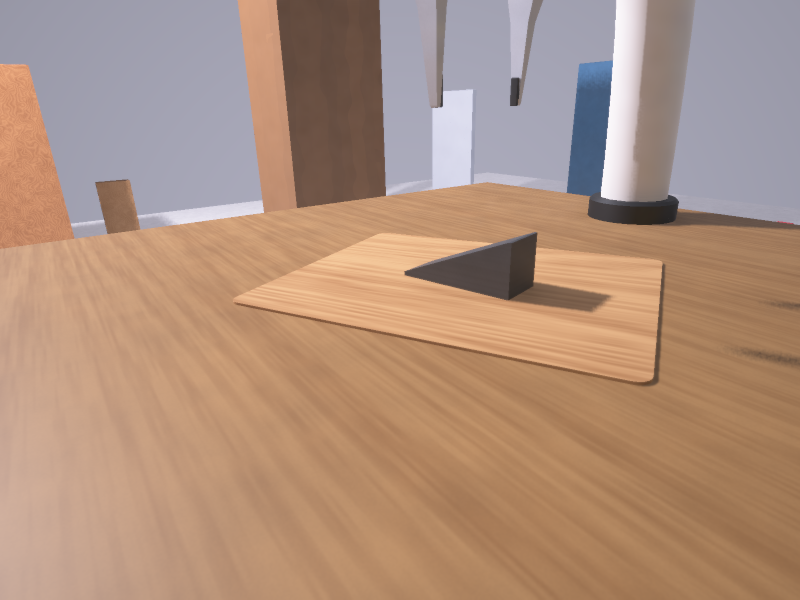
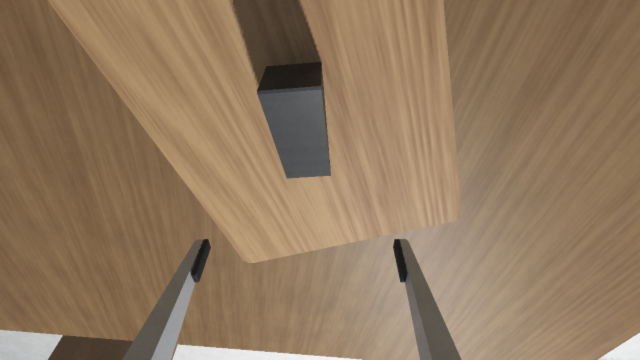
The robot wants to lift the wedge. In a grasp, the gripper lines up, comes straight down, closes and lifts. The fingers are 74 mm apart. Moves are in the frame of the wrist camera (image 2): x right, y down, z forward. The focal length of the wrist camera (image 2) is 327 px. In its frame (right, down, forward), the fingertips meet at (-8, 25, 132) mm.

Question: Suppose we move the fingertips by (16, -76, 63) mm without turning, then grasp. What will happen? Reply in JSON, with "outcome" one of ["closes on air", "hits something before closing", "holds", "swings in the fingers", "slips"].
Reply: {"outcome": "hits something before closing"}

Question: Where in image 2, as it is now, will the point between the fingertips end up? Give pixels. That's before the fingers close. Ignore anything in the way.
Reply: (334, 94)
